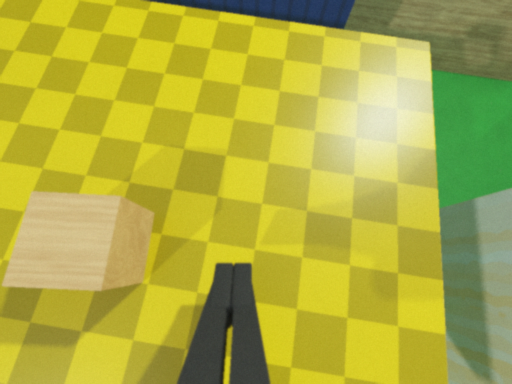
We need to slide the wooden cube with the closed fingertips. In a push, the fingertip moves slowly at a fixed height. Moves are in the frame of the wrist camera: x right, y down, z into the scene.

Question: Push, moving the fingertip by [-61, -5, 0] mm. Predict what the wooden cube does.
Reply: It slides, and turns clockwise by about 20° (seen from above).

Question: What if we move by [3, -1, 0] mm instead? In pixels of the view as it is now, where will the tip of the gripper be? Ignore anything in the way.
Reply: [239, 270]

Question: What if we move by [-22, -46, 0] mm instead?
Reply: [187, 173]

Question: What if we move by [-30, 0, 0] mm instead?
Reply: [169, 272]
